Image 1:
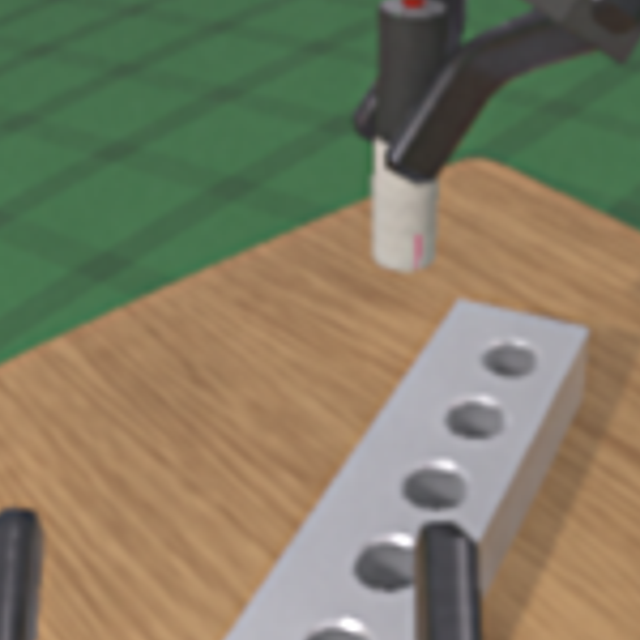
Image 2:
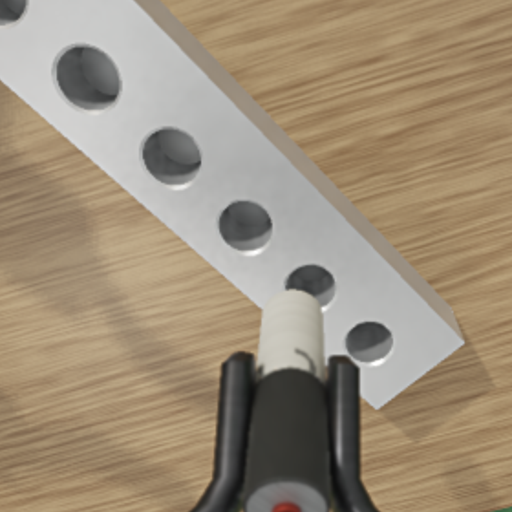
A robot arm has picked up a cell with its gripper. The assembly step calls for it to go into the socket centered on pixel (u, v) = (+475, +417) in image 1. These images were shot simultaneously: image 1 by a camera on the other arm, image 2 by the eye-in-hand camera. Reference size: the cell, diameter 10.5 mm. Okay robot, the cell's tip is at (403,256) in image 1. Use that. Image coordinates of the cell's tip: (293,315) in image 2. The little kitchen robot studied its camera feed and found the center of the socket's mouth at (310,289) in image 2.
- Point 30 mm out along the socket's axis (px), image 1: (478,288)
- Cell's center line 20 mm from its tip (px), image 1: (408,148)
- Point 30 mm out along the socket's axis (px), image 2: (311,354)
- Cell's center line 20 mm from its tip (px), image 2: (290,386)
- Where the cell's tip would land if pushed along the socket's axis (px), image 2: (296,226)
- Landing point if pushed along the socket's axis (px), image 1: (408,448)
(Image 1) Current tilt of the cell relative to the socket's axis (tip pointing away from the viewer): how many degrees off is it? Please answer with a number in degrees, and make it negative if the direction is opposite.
-2
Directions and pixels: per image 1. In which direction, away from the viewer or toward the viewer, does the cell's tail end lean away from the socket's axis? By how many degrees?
2° away
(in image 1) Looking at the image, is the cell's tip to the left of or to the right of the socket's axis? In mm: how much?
13 mm left
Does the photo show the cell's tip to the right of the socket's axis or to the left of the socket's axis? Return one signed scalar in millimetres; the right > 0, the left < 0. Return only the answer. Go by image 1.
-13
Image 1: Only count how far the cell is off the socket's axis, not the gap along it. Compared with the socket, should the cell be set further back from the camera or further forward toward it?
Further back
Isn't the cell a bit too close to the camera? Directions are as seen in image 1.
Yes
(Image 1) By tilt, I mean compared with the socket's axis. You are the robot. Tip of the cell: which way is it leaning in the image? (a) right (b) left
b
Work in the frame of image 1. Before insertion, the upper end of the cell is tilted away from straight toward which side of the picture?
Right
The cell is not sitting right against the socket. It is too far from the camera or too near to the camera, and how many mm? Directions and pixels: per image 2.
Too near to the camera, by 16 mm.
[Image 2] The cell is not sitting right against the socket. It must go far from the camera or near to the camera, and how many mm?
Far from the camera, by 16 mm.
